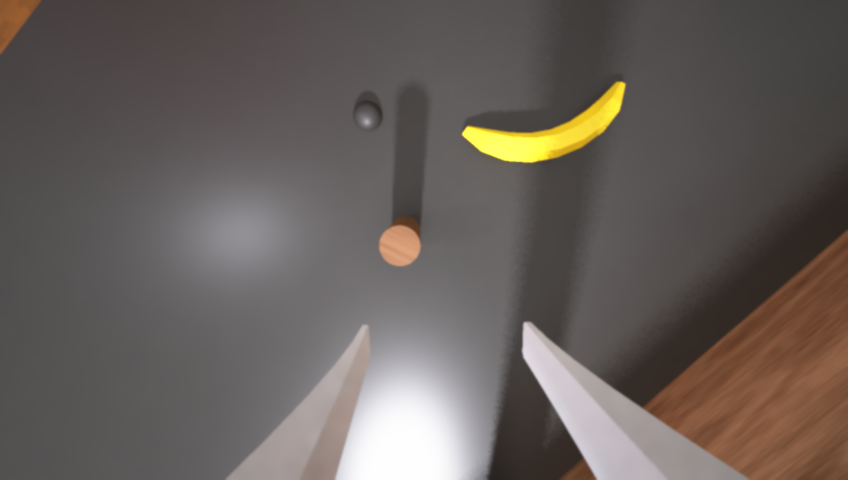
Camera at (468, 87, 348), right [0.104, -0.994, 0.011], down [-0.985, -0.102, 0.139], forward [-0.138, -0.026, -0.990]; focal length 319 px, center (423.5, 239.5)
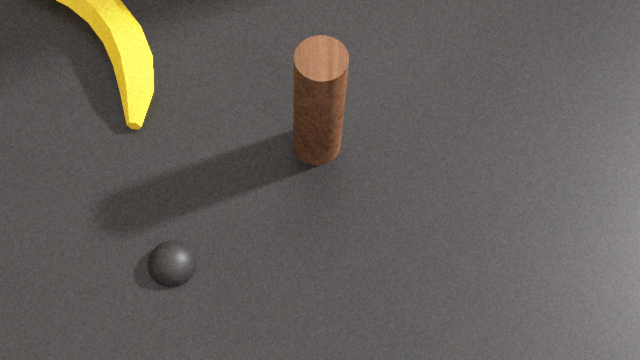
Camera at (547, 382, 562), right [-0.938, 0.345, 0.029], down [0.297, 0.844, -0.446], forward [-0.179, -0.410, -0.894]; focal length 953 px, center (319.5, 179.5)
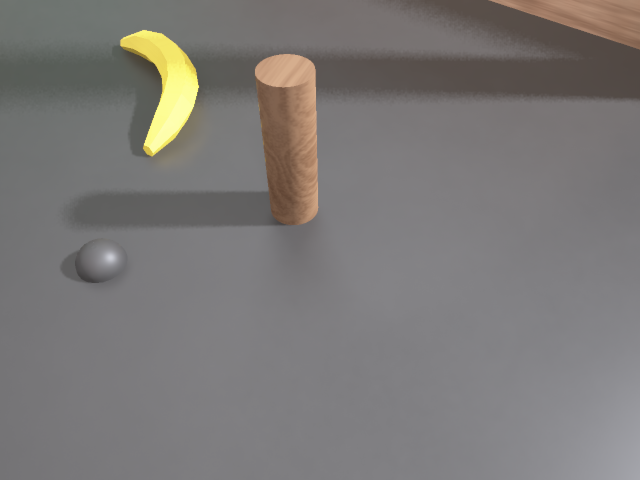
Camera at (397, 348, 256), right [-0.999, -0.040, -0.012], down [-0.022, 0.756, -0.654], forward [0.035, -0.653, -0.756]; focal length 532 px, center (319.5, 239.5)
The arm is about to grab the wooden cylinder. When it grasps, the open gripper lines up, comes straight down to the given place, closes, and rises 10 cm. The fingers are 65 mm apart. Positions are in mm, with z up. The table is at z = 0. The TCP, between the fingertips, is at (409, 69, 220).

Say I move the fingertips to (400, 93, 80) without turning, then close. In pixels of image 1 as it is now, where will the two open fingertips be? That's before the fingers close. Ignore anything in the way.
(366, 275) and (442, 273)

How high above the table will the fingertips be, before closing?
80 mm

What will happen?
The fingers miss it, and close on air.

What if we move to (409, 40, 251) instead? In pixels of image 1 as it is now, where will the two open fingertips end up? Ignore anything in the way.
(445, 393) and (643, 389)

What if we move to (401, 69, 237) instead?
(360, 382) and (533, 379)
